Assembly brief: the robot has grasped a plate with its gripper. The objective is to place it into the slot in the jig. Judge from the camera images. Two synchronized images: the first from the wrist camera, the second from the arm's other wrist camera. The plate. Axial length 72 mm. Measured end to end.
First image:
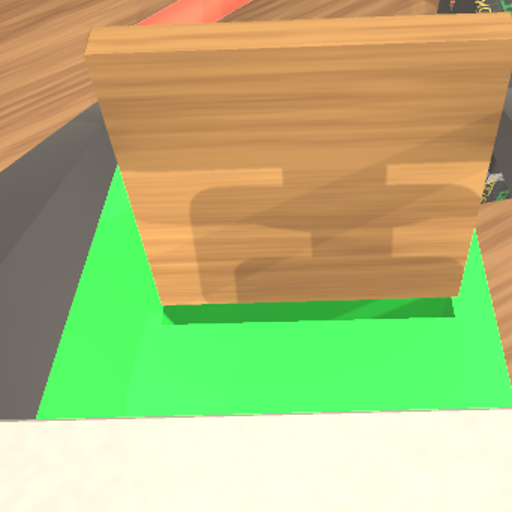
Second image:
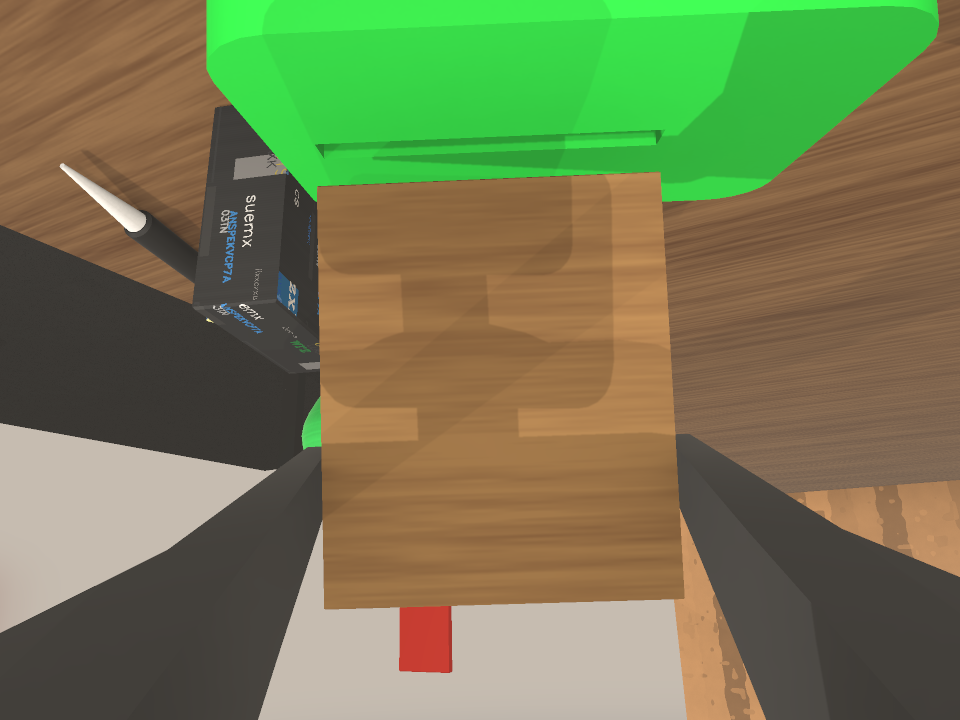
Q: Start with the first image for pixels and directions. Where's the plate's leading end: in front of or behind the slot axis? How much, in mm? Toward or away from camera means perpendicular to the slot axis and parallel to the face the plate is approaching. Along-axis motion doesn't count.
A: 0.0 mm
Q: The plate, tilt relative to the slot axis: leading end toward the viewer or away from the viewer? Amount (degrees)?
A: 0 degrees
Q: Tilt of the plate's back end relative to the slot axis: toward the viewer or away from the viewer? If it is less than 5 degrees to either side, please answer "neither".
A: neither
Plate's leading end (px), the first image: (308, 288)
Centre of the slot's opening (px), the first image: (307, 305)
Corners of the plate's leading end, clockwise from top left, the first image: (165, 280), (453, 271), (458, 297), (162, 305)
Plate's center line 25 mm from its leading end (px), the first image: (306, 220)
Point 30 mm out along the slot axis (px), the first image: (304, 227)
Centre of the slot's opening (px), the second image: (489, 144)
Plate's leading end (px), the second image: (487, 183)
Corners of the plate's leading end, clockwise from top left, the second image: (316, 185), (660, 171), (653, 181), (324, 195)
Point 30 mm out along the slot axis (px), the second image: (495, 311)
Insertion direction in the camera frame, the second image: [-0.03, -1.00, 0.08]
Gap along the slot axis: 7.1 mm
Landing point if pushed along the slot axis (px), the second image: (486, 144)
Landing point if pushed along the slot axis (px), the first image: (309, 305)
